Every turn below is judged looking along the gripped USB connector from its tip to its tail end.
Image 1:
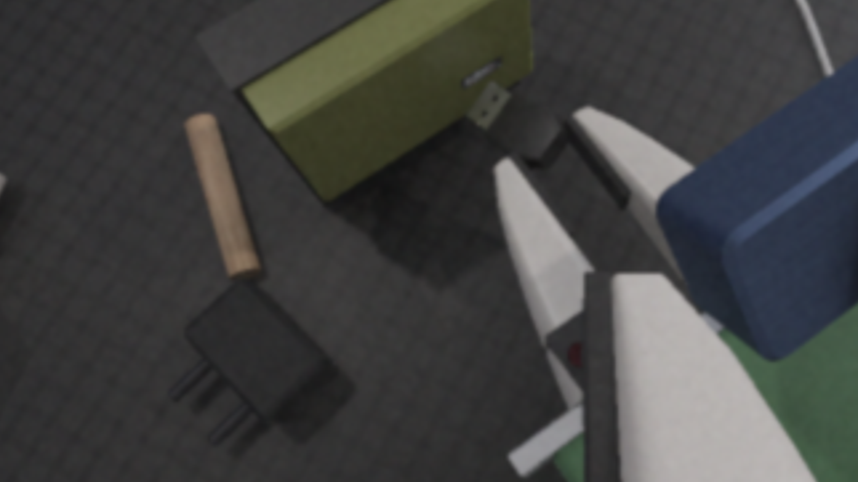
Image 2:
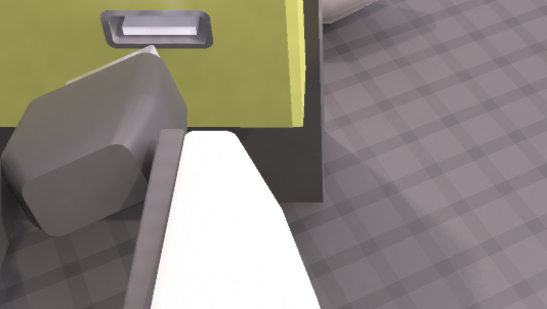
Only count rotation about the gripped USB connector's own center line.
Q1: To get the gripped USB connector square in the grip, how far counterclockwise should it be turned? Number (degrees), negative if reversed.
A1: 22
